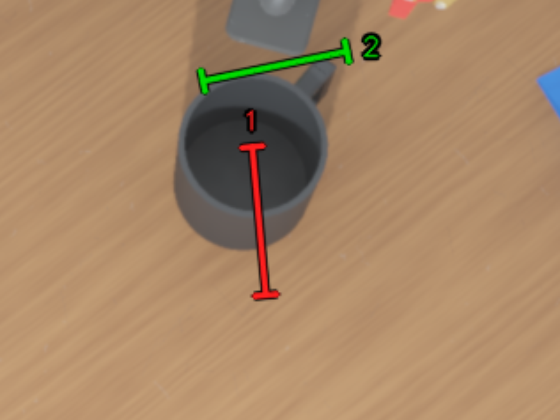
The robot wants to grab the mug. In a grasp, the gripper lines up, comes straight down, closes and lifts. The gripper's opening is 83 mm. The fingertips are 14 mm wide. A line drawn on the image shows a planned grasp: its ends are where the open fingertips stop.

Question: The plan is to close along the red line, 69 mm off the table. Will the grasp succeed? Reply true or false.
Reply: true
